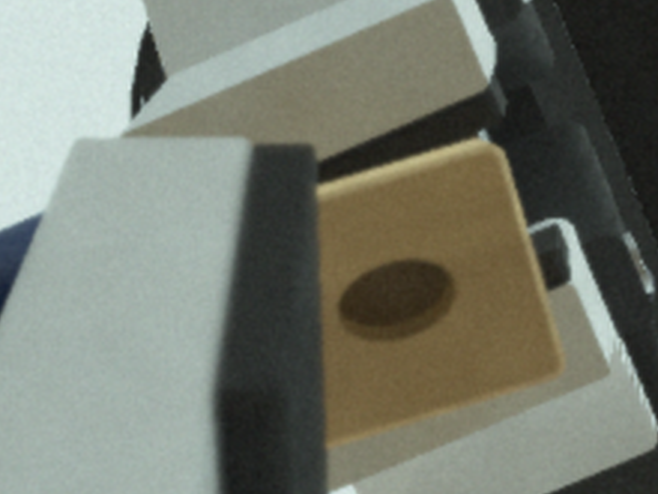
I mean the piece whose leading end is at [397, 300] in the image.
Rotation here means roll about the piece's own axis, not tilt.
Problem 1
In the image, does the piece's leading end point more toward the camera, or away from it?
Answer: toward
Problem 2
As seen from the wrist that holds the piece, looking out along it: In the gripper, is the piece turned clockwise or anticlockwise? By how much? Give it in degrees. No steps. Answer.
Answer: anticlockwise, 6.6°
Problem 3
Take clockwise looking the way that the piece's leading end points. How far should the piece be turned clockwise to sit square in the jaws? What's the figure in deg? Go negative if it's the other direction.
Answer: 6.6
